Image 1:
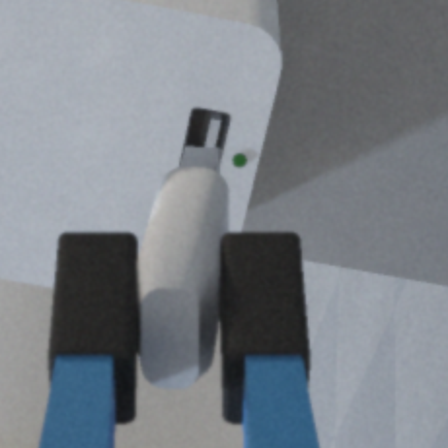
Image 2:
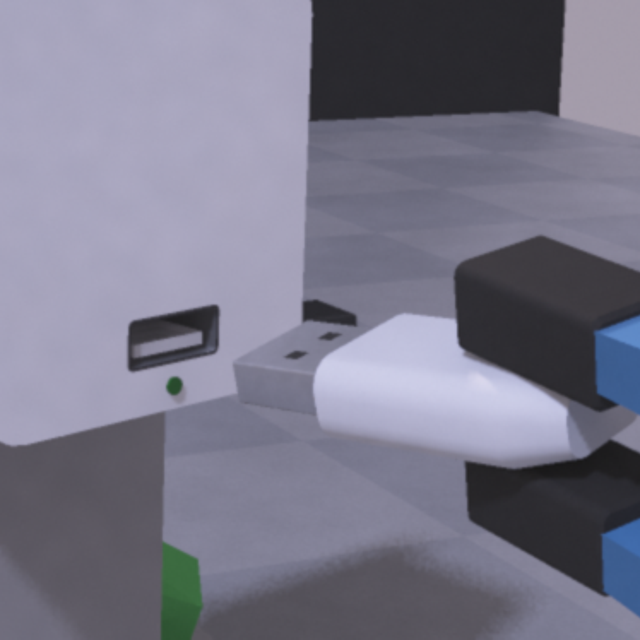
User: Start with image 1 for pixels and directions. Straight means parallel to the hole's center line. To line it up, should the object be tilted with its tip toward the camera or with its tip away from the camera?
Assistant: Tilt it 4° with its tip toward the camera.
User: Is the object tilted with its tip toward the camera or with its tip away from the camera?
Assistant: It's tilted 4° with its tip away from the camera.
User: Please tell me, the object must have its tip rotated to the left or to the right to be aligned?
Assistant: To the left.
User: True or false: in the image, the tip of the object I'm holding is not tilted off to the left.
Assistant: True
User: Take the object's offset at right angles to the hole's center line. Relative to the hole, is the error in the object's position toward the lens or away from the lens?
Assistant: Toward the lens
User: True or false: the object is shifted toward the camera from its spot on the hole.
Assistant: True
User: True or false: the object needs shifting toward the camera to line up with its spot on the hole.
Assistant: False
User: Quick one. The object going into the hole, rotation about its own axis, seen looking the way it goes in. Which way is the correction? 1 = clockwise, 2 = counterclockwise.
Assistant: 1
